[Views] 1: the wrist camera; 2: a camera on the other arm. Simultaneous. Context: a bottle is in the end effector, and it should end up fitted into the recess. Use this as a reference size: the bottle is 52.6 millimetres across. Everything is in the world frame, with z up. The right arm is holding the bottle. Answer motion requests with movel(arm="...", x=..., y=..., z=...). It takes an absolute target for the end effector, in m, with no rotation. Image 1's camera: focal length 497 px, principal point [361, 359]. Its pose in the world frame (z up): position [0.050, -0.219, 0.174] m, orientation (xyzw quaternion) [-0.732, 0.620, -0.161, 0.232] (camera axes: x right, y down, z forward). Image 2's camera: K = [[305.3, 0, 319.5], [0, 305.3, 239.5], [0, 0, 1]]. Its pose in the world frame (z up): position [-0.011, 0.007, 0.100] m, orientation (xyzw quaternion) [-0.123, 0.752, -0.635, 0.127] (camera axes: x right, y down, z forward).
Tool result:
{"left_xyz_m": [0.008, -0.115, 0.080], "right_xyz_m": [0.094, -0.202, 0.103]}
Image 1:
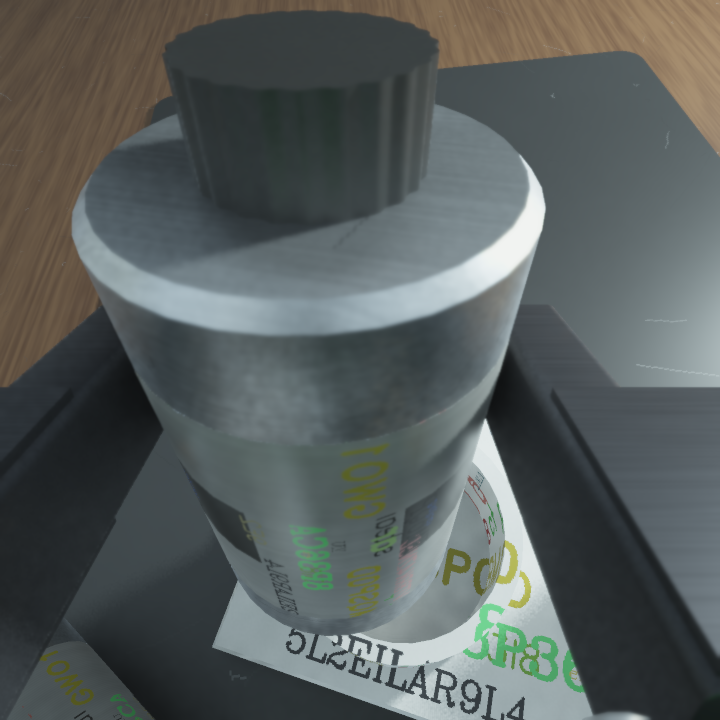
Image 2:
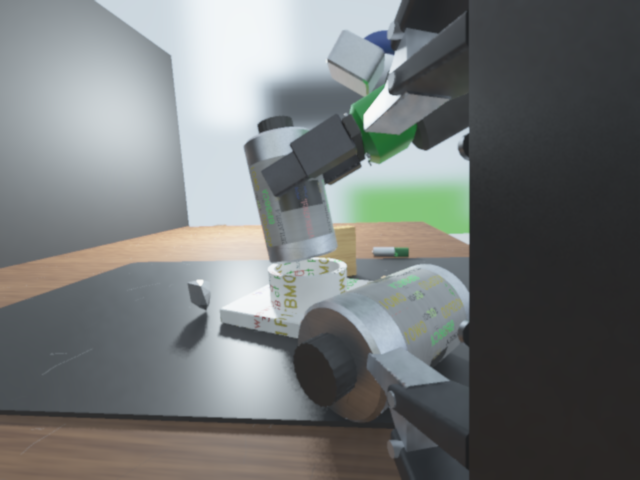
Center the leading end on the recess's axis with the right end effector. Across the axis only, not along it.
movel(arm="right", x=0.098, y=-0.217, z=0.103)
